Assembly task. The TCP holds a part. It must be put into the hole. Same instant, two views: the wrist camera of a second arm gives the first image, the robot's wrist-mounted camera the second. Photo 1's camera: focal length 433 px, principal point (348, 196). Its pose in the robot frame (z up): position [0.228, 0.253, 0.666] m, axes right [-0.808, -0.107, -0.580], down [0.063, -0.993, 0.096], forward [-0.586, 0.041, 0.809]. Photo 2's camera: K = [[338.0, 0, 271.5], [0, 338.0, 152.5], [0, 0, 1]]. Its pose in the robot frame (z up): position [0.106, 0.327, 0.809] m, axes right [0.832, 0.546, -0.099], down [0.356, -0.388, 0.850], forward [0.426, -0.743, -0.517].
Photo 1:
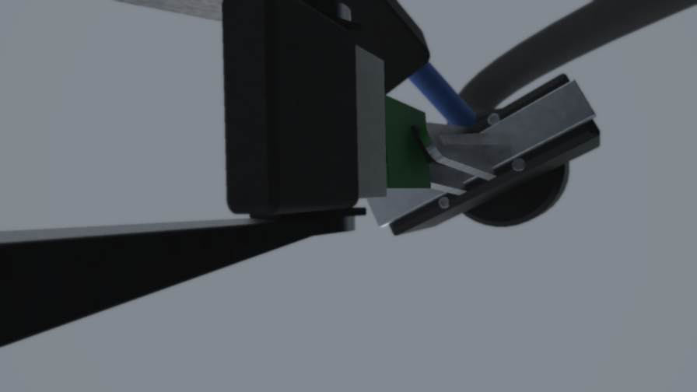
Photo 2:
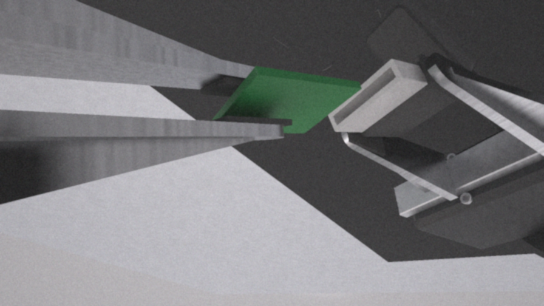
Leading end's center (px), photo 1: (382, 141)
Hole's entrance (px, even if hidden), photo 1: (370, 130)
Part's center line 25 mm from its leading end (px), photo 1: (417, 149)
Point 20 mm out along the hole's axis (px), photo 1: (406, 139)
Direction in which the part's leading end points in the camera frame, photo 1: [-0.50, 0.01, -0.87]
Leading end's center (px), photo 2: (329, 109)
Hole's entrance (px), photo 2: (361, 98)
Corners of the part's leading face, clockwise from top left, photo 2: (302, 127), (359, 81), (362, 88), (304, 133)
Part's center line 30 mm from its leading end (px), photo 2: (237, 103)
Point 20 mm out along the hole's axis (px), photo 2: (315, 92)
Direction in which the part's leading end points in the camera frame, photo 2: [0.80, -0.03, 0.60]
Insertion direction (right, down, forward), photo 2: [0.80, -0.02, 0.60]
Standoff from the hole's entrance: 16 mm
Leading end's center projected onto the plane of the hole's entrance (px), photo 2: (367, 112)
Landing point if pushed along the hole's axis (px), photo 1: (349, 134)
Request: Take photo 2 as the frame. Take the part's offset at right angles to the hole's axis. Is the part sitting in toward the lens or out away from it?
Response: in
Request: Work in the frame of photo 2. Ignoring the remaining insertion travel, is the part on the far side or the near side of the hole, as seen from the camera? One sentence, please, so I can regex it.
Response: It is on the near side.
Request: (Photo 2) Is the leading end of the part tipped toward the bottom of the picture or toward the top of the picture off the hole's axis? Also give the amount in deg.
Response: Up, 0.4°
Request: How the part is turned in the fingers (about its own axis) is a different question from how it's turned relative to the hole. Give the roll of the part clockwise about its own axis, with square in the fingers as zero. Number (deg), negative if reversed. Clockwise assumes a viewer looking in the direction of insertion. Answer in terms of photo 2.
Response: -22.4
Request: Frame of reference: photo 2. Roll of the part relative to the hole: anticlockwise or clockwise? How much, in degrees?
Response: Clockwise, 3.4°
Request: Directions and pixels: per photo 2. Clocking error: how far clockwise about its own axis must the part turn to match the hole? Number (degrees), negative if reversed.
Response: -3.4
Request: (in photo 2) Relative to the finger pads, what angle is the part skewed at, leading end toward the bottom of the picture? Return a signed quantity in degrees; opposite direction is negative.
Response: -0.4
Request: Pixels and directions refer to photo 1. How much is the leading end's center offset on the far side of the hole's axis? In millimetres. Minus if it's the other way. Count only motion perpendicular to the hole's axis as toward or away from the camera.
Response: 5
